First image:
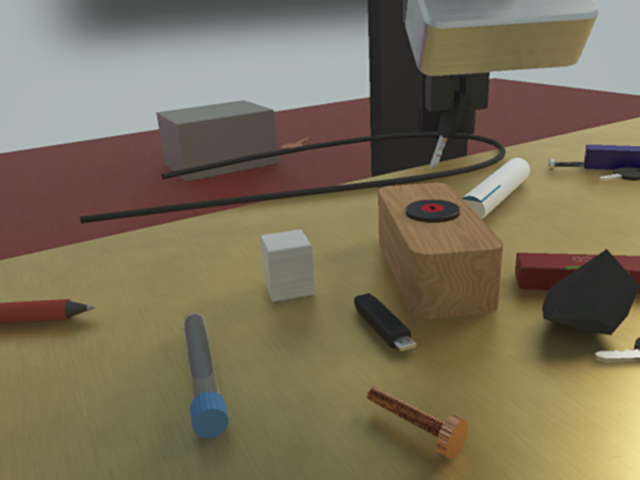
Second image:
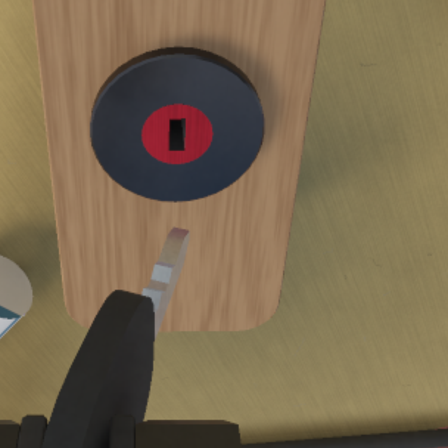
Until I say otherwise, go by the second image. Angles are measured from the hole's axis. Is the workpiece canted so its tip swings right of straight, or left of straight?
Right
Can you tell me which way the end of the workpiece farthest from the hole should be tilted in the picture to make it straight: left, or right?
Right
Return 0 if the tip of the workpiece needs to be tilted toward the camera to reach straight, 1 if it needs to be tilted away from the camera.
0
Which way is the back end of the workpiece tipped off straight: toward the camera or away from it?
The back end is tipped toward the camera.
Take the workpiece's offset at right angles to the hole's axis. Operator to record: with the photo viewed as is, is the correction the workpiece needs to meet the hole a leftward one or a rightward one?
Rightward
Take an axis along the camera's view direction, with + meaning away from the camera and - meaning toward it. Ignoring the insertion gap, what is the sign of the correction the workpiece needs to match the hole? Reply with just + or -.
-
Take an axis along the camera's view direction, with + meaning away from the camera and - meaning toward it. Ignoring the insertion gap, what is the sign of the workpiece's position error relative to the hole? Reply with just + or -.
+
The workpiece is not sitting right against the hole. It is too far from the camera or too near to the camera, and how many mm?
Too far from the camera, by 3.1 mm.
